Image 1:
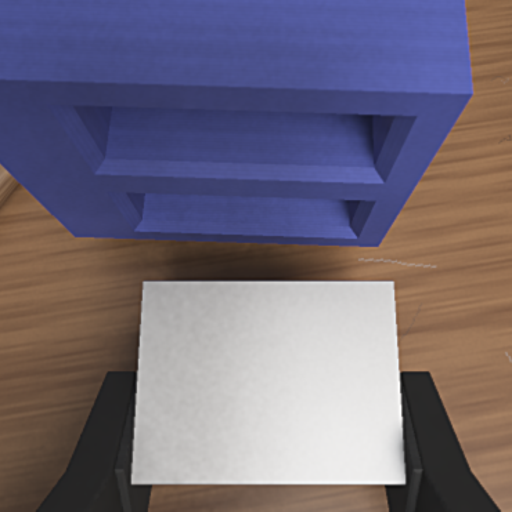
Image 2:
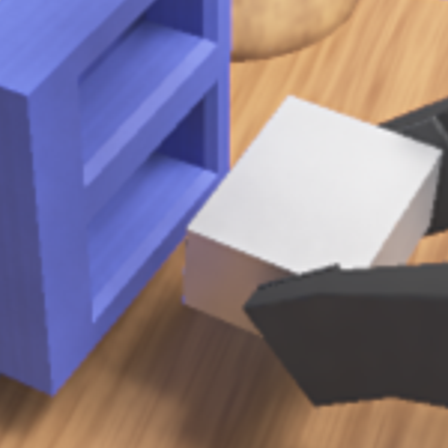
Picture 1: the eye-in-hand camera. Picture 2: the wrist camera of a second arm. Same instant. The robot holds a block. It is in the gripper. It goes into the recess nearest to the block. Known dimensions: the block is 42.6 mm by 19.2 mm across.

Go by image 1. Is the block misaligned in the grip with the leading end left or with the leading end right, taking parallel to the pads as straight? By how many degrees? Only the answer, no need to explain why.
0 degrees
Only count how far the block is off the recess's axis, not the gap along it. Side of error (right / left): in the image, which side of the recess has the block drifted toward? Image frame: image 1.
Right
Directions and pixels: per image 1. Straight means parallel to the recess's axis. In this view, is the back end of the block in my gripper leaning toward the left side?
No
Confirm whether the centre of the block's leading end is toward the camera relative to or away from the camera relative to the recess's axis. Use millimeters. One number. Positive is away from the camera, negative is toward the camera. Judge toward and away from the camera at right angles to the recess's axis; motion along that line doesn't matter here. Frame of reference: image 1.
-2.5
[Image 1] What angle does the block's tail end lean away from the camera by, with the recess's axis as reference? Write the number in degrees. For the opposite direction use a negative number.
+3
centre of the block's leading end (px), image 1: [268, 288]
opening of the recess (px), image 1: [243, 217]
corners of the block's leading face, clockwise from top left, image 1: [143, 280], [393, 280], [375, 295], [161, 295]
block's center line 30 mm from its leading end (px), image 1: [268, 464]
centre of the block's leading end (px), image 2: [236, 196]
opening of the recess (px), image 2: [156, 197]
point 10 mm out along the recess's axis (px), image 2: [202, 215]
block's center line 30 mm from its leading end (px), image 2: [383, 253]
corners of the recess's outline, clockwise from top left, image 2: [212, 92], [213, 173], [98, 308], [93, 225]
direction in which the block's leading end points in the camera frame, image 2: [-0.86, -0.32, 0.39]
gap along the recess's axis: 14.4 mm
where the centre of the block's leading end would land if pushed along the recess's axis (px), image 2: [170, 172]
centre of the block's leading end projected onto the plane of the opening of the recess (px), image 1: [271, 214]
